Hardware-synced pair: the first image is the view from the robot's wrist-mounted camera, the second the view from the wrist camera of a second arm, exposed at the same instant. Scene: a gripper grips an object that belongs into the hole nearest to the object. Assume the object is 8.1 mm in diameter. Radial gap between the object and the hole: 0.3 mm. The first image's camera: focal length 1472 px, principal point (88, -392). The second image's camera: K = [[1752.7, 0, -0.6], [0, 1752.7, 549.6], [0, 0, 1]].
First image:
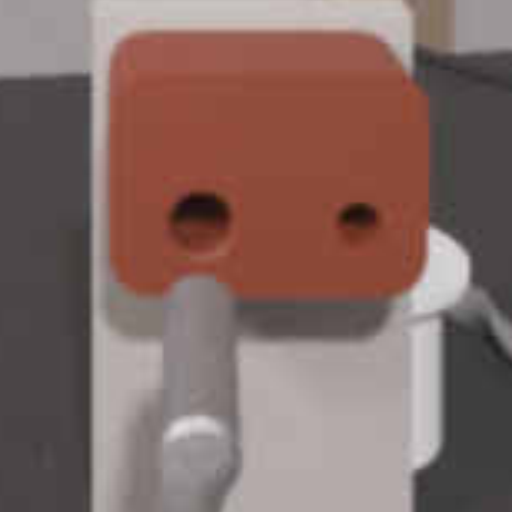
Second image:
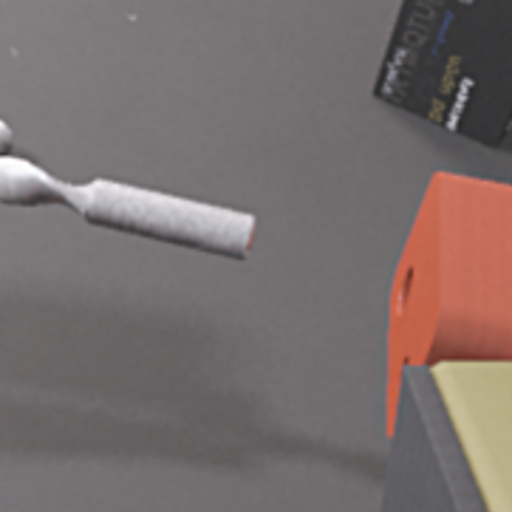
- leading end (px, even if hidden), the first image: (200, 306)
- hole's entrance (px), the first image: (201, 224)
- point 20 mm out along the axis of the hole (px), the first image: (213, 295)
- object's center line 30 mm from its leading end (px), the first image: (199, 461)
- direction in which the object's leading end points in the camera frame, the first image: [0.08, -0.02, 1.00]
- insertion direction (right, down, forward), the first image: [0.00, -0.01, 1.00]
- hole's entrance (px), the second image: (405, 291)
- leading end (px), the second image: (252, 239)
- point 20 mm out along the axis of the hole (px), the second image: (296, 270)
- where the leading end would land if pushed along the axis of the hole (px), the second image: (410, 270)
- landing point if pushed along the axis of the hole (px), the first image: (183, 202)
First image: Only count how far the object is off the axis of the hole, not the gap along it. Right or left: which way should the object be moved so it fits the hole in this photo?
right
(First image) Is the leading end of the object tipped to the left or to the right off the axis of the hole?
right
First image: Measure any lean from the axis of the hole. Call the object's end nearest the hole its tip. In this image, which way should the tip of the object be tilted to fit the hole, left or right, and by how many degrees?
Left, 4 degrees
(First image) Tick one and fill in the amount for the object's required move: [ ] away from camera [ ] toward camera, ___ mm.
Away from camera, 3.3 mm
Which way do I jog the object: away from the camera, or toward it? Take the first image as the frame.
away
